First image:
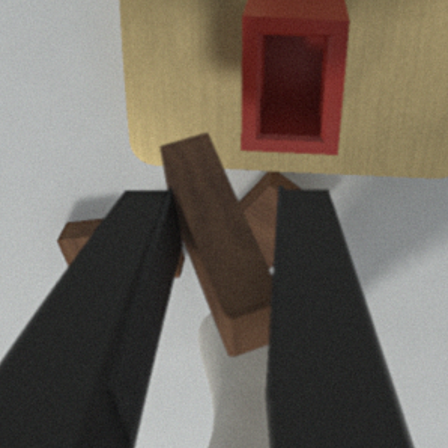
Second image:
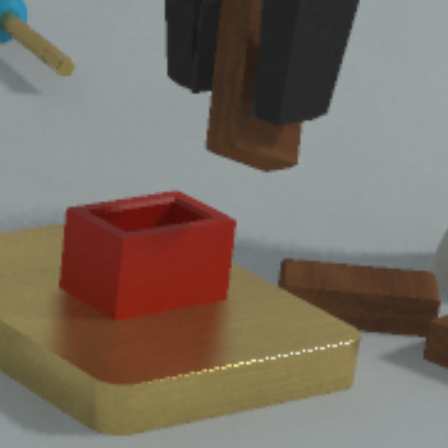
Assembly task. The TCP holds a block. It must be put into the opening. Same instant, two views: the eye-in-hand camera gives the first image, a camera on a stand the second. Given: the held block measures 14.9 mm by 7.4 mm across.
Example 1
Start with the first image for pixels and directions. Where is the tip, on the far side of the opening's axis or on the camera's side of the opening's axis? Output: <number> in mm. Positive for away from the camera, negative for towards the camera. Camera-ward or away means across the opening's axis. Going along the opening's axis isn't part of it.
10.2
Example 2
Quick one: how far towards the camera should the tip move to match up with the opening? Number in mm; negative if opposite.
10.2
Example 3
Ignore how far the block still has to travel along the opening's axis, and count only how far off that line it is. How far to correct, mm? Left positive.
-14.4 mm
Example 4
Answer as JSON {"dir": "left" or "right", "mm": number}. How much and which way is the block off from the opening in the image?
{"dir": "left", "mm": 14.4}
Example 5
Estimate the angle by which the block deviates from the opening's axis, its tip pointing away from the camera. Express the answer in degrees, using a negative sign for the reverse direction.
-18.0
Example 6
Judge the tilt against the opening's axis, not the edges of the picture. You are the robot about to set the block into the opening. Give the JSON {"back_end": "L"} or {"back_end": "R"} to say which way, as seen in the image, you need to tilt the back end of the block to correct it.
{"back_end": "L"}
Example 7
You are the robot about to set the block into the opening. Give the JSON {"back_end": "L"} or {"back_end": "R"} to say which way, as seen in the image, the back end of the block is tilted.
{"back_end": "R"}
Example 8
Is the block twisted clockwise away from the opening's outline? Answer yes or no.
No
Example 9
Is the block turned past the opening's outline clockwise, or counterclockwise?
counterclockwise
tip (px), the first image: (186, 167)
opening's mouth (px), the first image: (292, 88)
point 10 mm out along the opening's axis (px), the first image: (291, 115)
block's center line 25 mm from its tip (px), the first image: (243, 307)
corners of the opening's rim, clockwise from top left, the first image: (261, 35), (328, 38), (321, 138), (259, 135)
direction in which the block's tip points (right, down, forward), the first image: [-0.40, -0.74, 0.54]
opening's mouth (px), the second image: (151, 214)
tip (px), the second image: (251, 160)
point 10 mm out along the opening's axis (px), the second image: (157, 159)
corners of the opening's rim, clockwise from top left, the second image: (91, 211), (174, 198), (211, 216), (127, 230)
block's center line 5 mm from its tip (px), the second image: (254, 131)
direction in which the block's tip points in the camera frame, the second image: [-0.12, 0.99, -0.10]
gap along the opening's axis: 13.8 mm
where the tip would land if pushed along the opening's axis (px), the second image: (241, 236)
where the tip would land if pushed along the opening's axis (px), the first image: (199, 126)
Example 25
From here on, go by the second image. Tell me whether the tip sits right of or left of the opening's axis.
right
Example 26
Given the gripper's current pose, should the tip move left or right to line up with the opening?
left
